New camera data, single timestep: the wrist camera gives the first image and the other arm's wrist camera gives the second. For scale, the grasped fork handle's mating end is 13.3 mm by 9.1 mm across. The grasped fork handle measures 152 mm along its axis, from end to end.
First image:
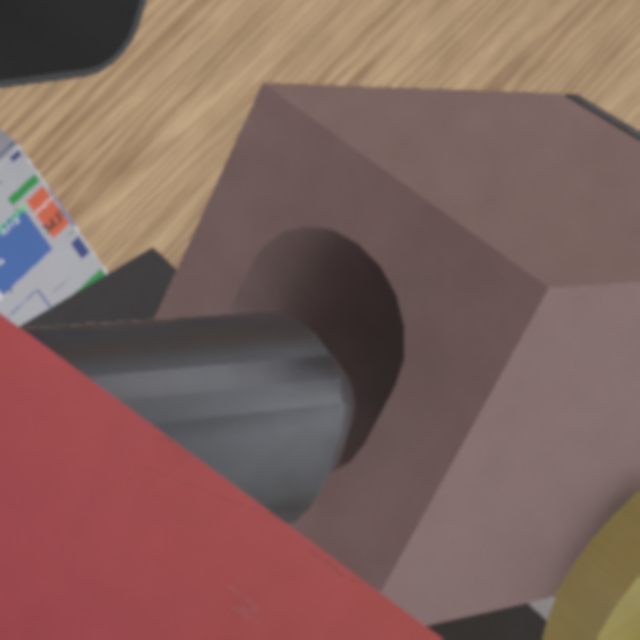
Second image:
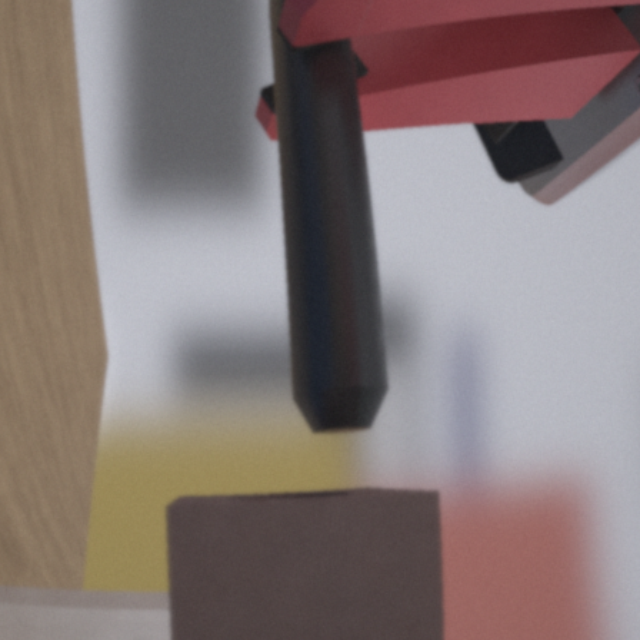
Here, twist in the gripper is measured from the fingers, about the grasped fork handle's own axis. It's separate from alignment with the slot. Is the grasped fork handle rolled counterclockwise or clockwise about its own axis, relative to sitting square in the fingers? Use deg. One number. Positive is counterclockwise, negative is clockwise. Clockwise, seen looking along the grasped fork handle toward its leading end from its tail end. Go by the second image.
+6
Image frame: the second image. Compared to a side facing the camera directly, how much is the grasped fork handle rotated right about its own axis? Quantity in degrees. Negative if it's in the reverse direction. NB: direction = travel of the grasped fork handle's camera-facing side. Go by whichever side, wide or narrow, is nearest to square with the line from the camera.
+21
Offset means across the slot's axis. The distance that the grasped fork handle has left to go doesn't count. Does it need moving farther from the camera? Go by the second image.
No.
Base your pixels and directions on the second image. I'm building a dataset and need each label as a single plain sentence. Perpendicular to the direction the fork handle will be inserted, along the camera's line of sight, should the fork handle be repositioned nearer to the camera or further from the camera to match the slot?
It should be repositioned nearer to the camera.
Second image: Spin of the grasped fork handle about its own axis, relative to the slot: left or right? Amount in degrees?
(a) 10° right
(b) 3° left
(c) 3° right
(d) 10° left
a
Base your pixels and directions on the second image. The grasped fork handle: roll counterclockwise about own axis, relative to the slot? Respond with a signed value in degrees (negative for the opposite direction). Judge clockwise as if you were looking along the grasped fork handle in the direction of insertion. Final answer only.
+10
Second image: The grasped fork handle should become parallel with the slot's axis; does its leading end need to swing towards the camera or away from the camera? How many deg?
0°
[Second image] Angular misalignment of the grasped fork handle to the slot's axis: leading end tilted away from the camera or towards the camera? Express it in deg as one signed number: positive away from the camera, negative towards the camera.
0
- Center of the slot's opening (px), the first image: (305, 350)
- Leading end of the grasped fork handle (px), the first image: (311, 413)
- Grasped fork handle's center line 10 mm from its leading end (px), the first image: (201, 426)
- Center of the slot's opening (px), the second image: (287, 496)
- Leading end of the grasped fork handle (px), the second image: (341, 431)
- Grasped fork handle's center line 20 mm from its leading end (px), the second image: (329, 254)
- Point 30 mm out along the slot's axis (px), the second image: (274, 226)
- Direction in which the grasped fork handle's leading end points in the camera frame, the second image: [0.04, 0.97, -0.25]
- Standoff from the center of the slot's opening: 7 mm
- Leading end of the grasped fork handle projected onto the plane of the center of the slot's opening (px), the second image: (344, 492)
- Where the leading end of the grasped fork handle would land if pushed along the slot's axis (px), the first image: (379, 405)
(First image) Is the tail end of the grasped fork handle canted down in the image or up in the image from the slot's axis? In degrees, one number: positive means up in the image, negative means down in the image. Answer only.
0
